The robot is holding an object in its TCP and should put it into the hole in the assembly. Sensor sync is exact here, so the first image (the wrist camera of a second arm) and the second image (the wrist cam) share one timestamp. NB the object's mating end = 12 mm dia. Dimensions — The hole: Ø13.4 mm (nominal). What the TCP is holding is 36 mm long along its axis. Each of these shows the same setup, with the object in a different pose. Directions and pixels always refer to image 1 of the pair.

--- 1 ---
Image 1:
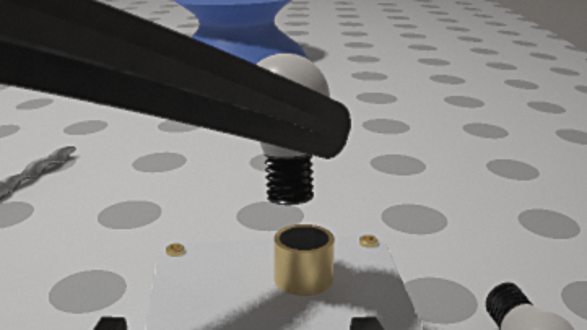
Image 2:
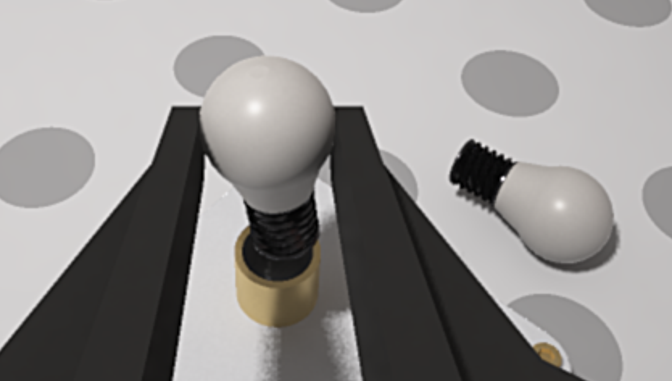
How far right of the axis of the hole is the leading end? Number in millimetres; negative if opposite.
-3.6
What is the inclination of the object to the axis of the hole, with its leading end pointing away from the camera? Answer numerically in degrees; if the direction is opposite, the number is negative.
-8
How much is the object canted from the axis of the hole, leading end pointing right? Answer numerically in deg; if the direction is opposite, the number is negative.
+2
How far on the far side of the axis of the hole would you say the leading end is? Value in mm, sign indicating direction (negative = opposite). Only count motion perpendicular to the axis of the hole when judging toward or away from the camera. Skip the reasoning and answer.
-5.9
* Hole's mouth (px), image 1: [304, 237]
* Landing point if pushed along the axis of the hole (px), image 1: [290, 248]
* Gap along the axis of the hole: 14.1 mm

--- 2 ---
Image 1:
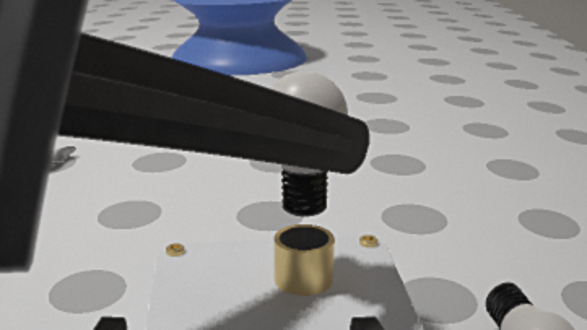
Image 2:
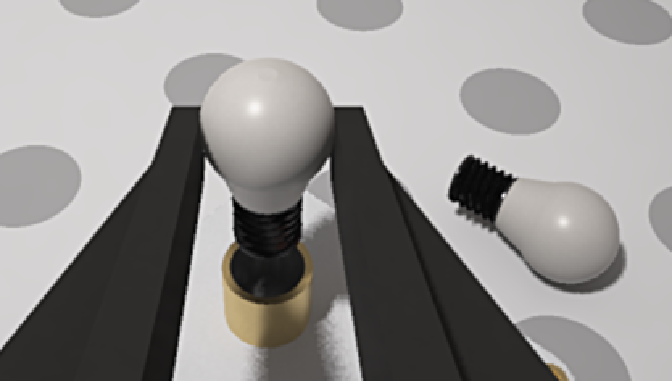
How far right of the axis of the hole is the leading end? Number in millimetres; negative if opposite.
0.0
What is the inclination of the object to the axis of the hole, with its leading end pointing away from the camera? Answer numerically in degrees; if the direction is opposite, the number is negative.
0
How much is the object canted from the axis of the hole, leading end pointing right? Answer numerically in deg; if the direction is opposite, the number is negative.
0
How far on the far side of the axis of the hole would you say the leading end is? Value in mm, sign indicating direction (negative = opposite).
0.0
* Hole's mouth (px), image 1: [304, 237]
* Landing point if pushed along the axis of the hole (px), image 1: [304, 237]
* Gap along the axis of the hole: 8.9 mm

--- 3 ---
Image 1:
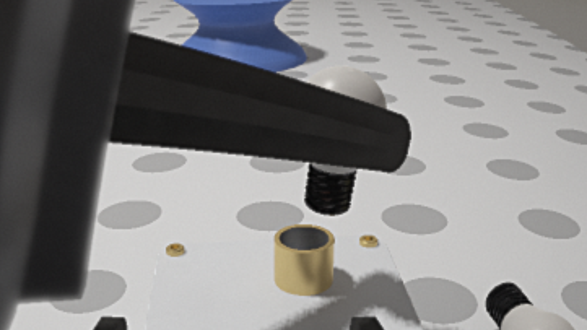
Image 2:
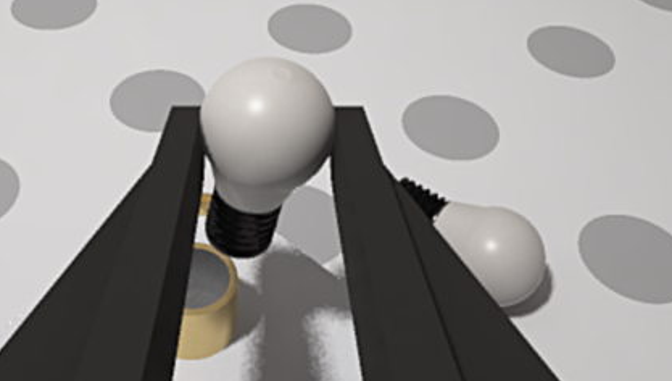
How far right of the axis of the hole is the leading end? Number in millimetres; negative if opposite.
+5.7
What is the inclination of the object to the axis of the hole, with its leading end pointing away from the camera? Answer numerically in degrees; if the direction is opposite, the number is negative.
+6
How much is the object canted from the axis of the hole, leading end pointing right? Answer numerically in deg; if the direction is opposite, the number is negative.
-6
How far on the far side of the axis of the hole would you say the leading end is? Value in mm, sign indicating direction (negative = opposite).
-5.1
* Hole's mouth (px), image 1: [304, 237]
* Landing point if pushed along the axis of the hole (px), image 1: [325, 247]
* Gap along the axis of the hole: 12.5 mm

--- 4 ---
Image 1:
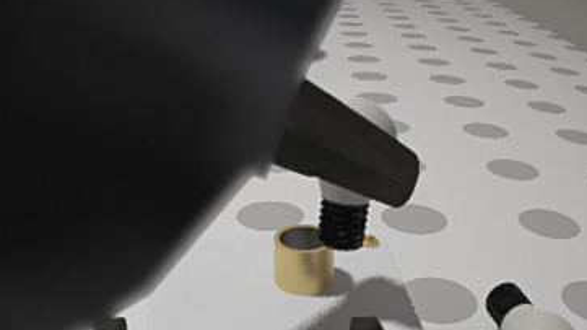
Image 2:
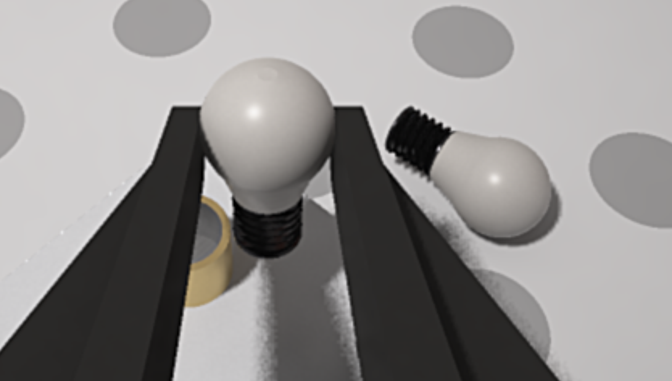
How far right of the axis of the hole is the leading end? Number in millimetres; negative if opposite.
+9.1
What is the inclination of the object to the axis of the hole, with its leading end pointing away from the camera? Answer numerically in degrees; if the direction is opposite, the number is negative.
-6
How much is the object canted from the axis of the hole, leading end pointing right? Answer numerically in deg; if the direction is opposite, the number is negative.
-5
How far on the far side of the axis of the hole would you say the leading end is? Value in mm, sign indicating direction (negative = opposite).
-12.2
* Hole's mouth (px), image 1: [304, 237]
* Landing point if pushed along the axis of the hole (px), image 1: [339, 262]
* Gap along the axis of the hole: 5.7 mm

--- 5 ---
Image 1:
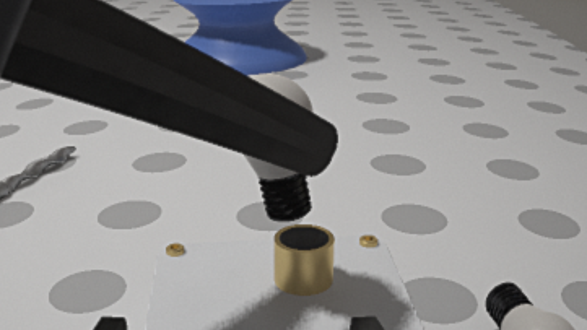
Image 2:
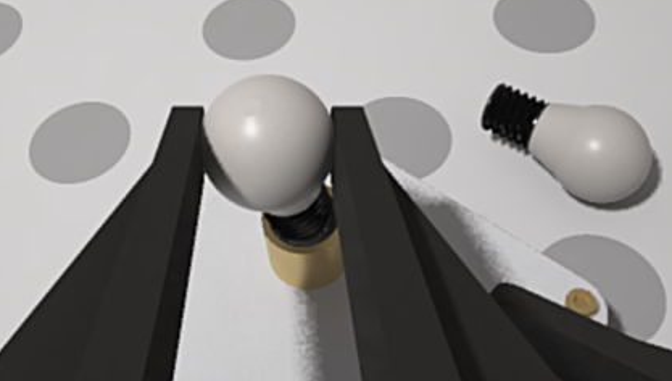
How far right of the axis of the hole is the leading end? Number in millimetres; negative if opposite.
-3.8
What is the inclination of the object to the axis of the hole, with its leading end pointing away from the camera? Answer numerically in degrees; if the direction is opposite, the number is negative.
+1
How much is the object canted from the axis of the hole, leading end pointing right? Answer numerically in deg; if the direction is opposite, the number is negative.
+11
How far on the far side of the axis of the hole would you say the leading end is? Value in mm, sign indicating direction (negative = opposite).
-4.4
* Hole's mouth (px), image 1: [304, 237]
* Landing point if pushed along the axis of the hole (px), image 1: [289, 246]
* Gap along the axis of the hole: 9.9 mm

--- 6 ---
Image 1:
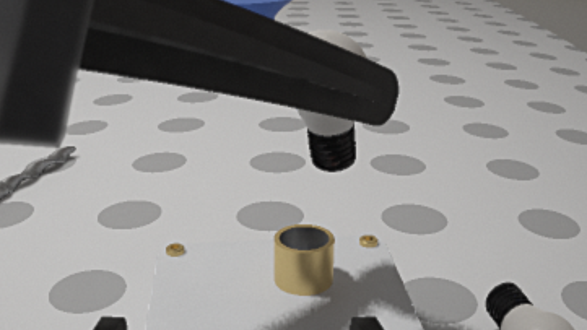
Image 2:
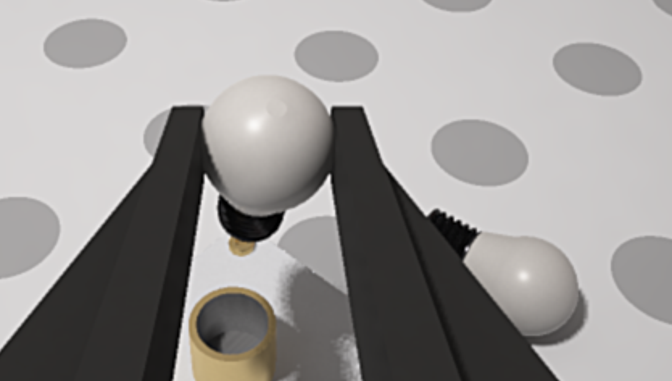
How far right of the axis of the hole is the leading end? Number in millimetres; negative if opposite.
+7.3
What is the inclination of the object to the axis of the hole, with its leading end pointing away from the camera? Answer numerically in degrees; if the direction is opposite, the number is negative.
+18
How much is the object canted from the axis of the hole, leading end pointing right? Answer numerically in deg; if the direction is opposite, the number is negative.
+6
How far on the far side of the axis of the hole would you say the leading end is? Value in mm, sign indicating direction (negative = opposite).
+3.5
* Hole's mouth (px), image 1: [304, 237]
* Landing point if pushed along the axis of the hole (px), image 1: [331, 232]
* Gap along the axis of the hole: 21.4 mm
